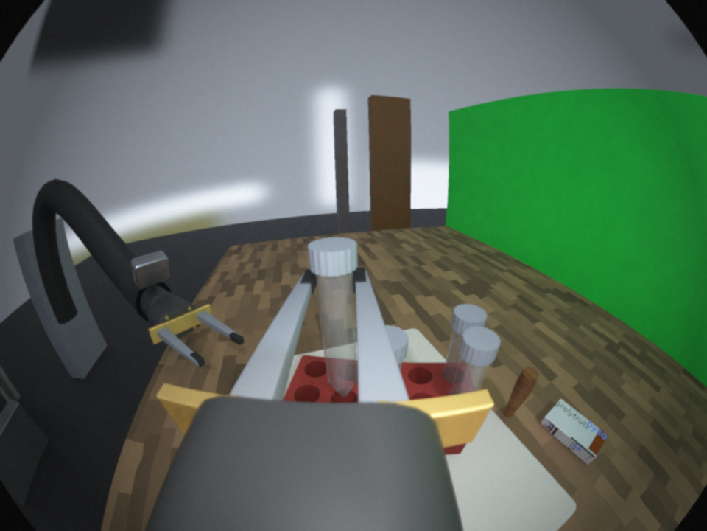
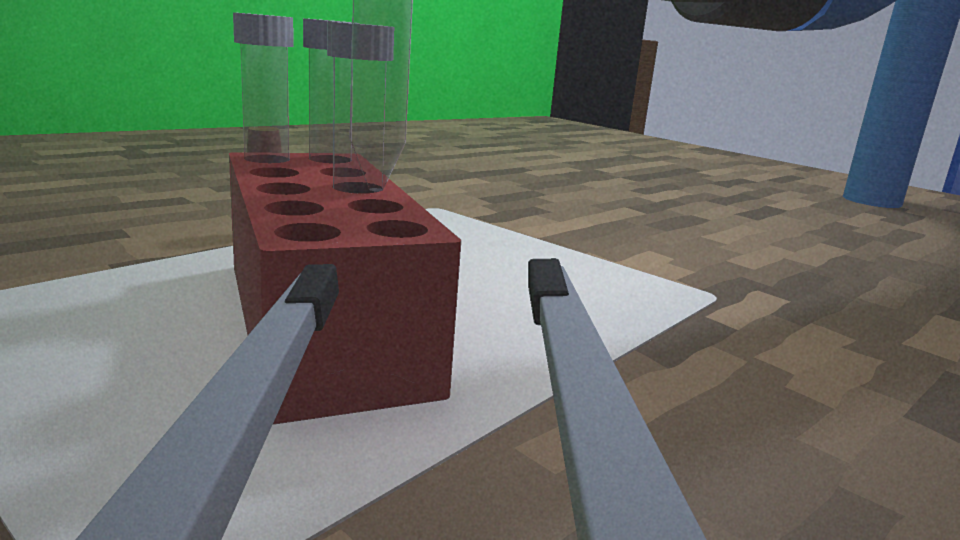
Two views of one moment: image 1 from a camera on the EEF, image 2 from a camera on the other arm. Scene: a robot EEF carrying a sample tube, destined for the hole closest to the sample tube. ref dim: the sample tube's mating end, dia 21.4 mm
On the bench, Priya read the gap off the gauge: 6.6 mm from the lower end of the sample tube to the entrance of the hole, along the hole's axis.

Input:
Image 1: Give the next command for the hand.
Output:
It's lined up and straight, so push it straight in.
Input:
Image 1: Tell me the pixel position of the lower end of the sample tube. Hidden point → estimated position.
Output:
x=343, y=394
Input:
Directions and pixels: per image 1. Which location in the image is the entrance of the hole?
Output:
x=344, y=399
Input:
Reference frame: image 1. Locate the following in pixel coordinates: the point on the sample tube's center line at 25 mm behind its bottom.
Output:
x=341, y=372
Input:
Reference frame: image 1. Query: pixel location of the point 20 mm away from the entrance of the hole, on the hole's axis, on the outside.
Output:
x=342, y=383
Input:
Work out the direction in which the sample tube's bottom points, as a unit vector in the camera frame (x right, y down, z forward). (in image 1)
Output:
[0.03, 0.92, 0.40]
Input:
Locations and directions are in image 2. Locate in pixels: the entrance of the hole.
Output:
x=375, y=205
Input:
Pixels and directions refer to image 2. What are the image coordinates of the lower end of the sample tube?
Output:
x=376, y=189
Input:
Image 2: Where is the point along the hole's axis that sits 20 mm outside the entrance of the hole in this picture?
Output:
x=377, y=155
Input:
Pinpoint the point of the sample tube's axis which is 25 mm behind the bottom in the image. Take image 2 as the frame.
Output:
x=378, y=125
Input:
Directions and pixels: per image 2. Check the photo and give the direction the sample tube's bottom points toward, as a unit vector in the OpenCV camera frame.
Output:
[-0.09, 0.94, 0.33]
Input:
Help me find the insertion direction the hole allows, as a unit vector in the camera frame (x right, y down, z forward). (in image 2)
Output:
[-0.08, 0.94, 0.33]
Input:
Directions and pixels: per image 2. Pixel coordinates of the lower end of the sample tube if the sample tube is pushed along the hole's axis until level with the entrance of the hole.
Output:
x=375, y=205
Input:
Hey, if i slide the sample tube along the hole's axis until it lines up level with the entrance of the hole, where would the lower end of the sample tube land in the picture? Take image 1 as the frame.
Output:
x=344, y=399
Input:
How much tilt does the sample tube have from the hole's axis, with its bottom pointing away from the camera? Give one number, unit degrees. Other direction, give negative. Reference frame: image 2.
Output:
0
